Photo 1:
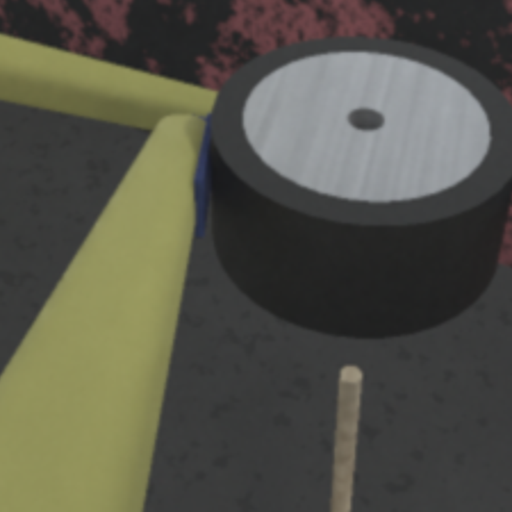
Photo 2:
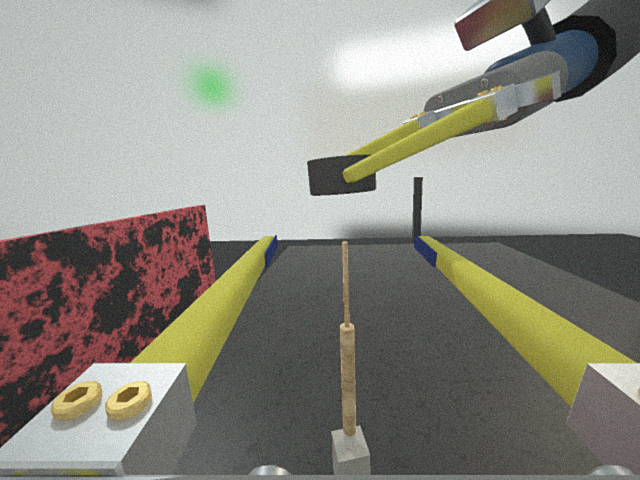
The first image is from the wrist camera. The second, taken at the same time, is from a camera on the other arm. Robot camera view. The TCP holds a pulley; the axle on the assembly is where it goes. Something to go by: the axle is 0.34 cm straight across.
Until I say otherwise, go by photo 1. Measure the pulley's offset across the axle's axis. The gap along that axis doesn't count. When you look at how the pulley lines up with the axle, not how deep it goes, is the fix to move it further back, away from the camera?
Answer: No
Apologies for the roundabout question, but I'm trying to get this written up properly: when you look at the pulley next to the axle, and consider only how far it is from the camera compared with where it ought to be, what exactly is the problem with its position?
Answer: It's too far from the camera
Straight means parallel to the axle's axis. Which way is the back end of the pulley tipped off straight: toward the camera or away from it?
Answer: The back end is tipped away from the camera.
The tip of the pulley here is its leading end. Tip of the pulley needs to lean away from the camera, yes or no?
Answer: Yes
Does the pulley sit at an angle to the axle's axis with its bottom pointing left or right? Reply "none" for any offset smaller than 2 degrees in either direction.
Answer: none
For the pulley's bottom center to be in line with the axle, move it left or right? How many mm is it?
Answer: 1.0 mm right
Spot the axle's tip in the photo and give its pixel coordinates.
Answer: (350, 374)
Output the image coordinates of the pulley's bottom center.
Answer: (354, 232)
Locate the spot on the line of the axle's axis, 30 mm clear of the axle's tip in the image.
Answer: (361, 238)
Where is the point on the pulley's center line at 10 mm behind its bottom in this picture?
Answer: (360, 176)
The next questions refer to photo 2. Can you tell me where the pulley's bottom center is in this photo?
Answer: (343, 192)
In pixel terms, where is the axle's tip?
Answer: (344, 242)
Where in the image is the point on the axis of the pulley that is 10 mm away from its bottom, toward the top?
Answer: (341, 175)
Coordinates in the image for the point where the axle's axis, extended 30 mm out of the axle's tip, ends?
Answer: (343, 193)
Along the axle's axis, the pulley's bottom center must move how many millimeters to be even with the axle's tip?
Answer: 30.4 mm
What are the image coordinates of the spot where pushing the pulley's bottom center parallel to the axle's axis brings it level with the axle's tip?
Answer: (344, 242)
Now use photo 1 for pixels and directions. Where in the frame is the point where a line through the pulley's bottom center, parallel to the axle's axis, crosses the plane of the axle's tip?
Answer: (344, 369)
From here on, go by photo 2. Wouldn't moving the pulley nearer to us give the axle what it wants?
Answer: No
